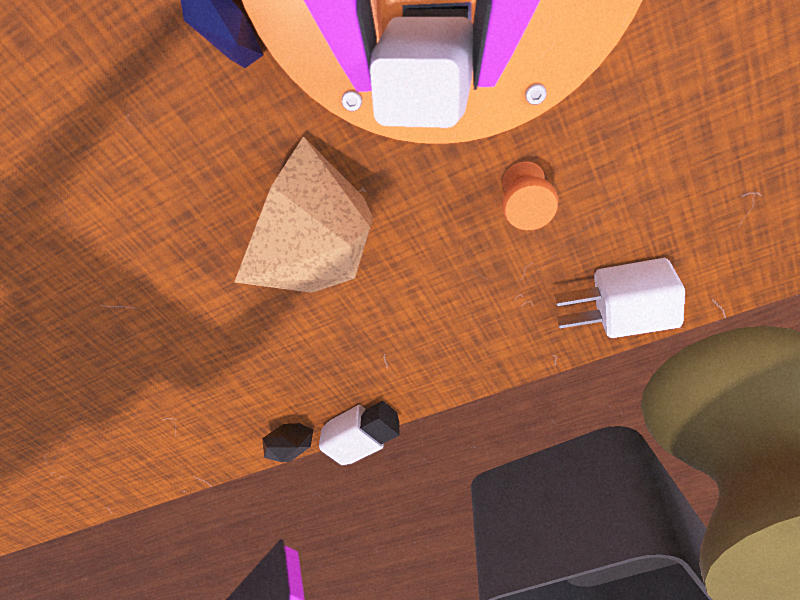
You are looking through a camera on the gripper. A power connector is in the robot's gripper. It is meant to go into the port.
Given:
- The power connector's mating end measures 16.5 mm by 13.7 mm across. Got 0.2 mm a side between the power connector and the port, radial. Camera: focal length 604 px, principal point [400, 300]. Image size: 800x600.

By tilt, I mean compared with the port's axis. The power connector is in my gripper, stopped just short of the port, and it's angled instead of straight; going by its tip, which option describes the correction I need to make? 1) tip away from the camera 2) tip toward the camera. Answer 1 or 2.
1

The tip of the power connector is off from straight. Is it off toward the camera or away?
toward

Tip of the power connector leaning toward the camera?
Yes

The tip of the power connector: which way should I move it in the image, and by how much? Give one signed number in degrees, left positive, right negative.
8°
